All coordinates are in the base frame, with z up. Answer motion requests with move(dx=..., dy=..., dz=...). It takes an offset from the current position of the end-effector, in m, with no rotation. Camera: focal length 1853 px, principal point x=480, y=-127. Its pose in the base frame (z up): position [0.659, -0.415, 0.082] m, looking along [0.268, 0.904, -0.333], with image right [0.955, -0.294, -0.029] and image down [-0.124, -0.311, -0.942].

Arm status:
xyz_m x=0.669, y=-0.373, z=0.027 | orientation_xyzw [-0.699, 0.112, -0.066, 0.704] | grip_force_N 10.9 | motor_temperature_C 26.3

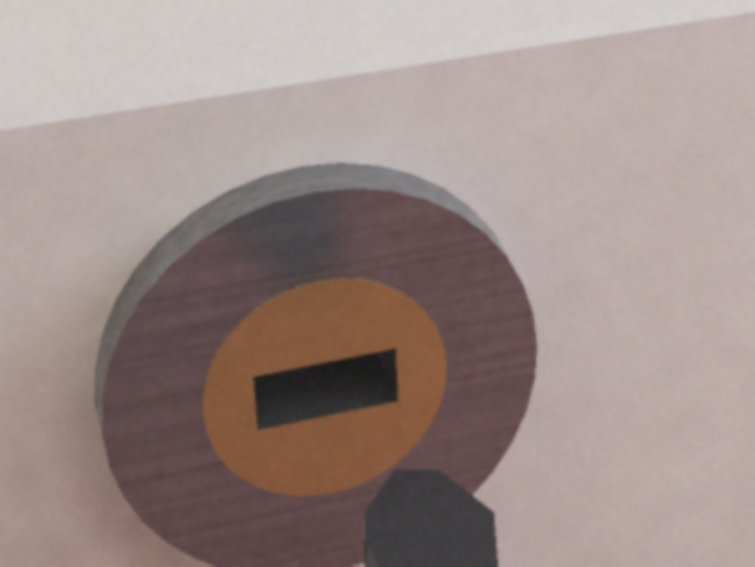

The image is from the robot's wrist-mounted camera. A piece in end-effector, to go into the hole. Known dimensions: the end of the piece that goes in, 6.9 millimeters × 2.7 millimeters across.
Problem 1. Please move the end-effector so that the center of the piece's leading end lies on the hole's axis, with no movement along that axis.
move(dx=-0.002, dy=0.000, dz=-0.001)
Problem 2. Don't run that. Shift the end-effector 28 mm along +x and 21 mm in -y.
move(dx=0.028, dy=-0.021, dz=0.000)
